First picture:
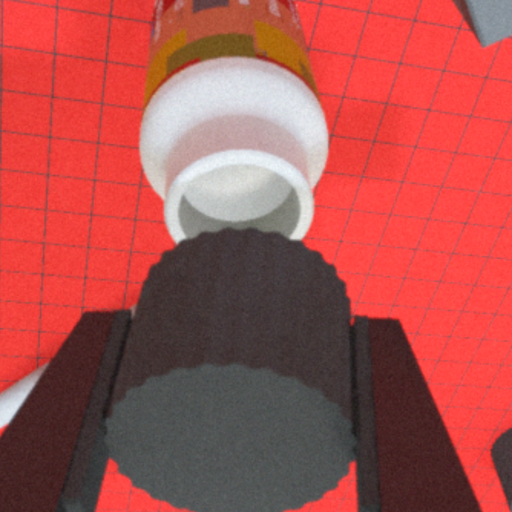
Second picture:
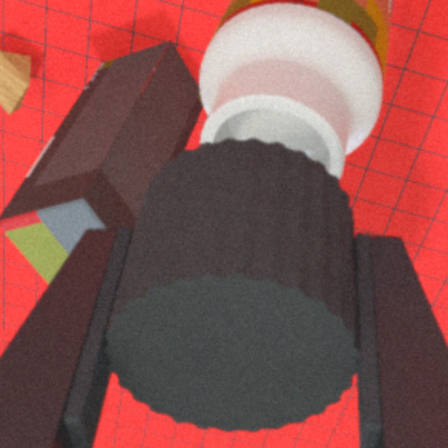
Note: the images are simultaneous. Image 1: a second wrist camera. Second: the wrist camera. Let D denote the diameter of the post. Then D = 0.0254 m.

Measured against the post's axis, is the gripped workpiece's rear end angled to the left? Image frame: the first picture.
yes
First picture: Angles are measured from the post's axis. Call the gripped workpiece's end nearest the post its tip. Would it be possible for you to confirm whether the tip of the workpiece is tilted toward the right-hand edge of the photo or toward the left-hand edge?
It is tilted toward the right-hand edge.
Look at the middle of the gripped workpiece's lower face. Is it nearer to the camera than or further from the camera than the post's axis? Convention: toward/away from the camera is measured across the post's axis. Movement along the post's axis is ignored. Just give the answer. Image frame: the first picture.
further
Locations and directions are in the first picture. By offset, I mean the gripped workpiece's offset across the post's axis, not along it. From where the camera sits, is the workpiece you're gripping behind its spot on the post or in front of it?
Behind
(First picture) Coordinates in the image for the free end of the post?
(240, 213)
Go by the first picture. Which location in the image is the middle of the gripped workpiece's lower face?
(246, 308)
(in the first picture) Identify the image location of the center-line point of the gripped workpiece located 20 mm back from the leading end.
(234, 417)
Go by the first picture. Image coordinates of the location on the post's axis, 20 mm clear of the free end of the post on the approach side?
(246, 297)
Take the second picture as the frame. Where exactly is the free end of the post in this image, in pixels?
(271, 156)
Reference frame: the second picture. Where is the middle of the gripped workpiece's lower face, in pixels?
(247, 220)
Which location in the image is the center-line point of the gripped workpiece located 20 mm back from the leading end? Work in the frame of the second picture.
(236, 329)
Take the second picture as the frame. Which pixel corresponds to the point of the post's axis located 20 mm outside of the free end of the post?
(247, 240)
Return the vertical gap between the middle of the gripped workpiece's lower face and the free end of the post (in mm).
19.0 mm
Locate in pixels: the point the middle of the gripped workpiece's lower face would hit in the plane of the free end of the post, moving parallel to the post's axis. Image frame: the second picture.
(270, 142)
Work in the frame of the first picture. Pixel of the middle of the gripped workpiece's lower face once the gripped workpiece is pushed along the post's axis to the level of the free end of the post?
(240, 228)
